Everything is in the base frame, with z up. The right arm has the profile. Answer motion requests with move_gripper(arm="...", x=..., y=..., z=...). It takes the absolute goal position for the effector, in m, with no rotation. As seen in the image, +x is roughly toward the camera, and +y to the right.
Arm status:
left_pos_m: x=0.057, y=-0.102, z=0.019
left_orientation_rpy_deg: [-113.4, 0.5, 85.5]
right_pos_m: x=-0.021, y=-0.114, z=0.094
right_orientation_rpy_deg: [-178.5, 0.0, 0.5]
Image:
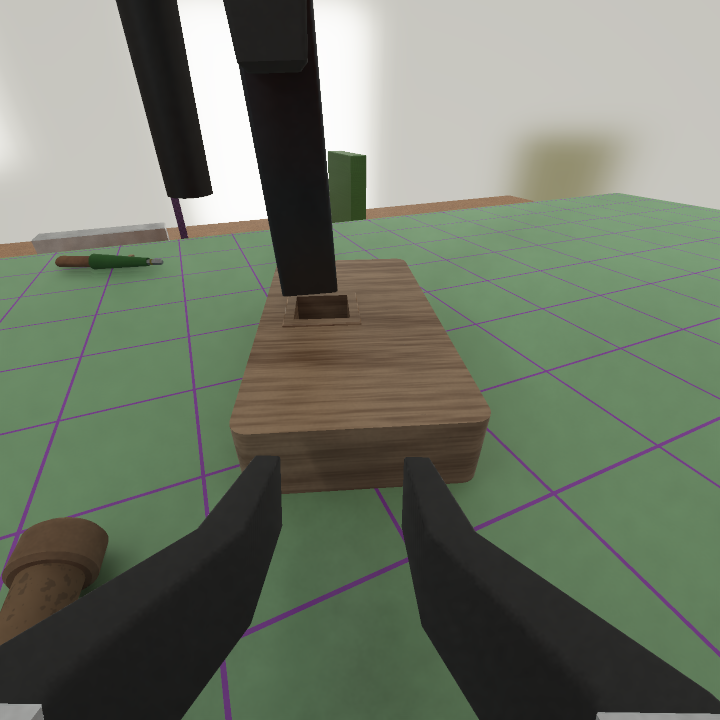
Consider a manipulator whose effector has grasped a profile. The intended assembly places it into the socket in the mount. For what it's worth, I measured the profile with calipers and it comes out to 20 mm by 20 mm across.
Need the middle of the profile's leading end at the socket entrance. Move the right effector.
move_gripper(arm="right", x=-0.018, y=-0.110, z=0.085)
